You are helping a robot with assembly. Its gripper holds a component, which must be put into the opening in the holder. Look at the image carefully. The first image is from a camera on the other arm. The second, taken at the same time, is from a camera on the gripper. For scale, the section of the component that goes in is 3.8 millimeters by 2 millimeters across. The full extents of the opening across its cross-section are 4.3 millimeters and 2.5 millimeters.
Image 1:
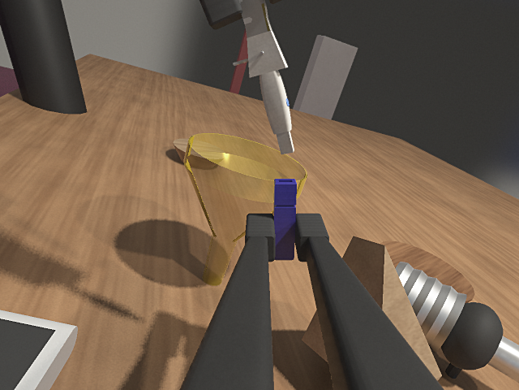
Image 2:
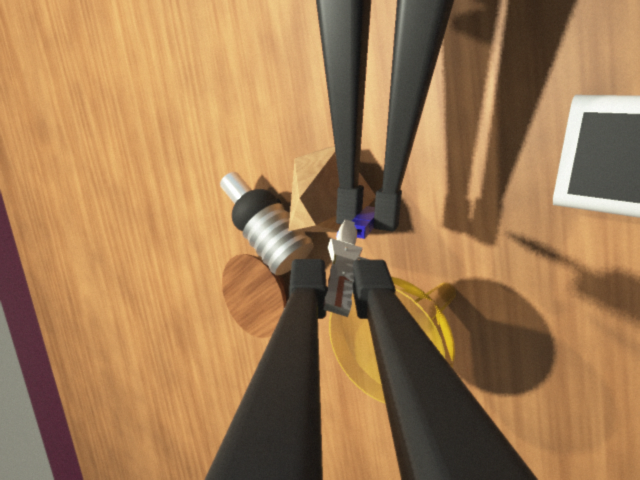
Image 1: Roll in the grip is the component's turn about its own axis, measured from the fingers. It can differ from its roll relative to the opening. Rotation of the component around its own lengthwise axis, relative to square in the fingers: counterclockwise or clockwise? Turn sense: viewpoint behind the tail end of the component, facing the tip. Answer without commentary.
Clockwise
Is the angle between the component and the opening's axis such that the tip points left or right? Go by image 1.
Right
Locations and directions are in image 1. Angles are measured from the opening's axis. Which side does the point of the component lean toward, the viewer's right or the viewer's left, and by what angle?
The viewer's right, 15°
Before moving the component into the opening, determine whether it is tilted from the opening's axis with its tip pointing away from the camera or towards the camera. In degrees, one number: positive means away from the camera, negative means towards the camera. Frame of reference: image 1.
0
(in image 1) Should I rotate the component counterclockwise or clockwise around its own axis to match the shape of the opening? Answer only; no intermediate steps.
Counterclockwise
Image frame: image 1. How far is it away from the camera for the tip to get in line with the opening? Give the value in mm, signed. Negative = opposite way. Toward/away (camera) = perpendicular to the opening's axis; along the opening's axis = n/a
7.2
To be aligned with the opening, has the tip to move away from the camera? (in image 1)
Yes
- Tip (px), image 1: [287, 152]
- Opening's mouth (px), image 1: [285, 180]
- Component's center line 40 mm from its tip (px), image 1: [253, 8]
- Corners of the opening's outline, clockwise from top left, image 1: [278, 179], [291, 179], [292, 181], [278, 181]
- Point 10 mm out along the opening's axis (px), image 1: [286, 151]
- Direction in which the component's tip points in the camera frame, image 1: [0.25, 0.92, 0.31]
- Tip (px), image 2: [348, 222]
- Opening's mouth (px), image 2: [356, 231]
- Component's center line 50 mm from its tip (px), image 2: [340, 286]
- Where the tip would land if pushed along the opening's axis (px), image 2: [357, 214]
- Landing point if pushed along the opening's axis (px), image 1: [286, 187]
